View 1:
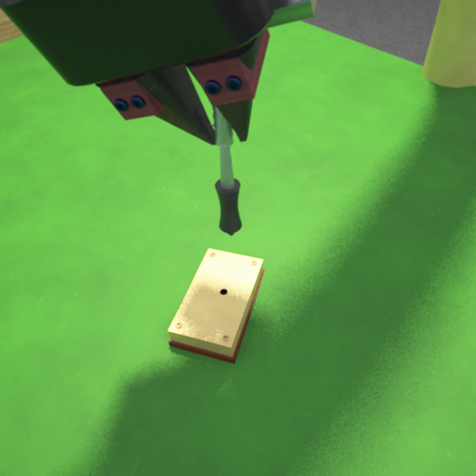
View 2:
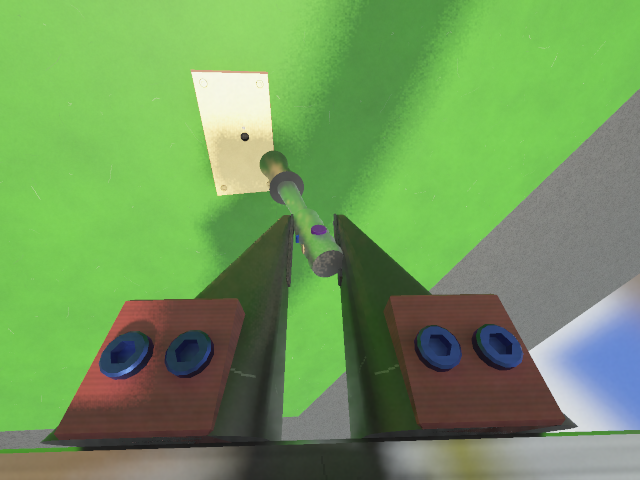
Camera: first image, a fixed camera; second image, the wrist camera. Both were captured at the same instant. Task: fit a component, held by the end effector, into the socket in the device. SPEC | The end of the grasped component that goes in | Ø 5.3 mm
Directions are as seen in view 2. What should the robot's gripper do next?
Swing the component's back end 2° toward the top of the picture, pivoting on its leading end. Shift the component 10.4 mm to the left and 1.7 mm toward the top of the picture. Then push it straight in.
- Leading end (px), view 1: [231, 234]
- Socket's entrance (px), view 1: [223, 291]
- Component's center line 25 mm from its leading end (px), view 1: [229, 203]
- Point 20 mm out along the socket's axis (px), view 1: [221, 274]
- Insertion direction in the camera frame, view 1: [0.05, 0.70, 0.71]
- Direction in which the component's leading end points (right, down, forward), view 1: [0.04, 0.66, 0.75]
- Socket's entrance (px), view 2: [244, 136]
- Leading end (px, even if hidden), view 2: [271, 160]
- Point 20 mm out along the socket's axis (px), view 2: [246, 142]
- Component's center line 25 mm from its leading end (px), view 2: [280, 177]
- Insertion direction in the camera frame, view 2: [-0.28, -0.50, 0.82]
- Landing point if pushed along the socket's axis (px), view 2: [260, 138]
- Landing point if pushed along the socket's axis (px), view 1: [236, 296]
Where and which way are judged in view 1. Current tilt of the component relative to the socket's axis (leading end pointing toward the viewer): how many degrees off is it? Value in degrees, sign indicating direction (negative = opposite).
-3
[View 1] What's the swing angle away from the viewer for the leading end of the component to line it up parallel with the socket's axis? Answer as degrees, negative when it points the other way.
-3
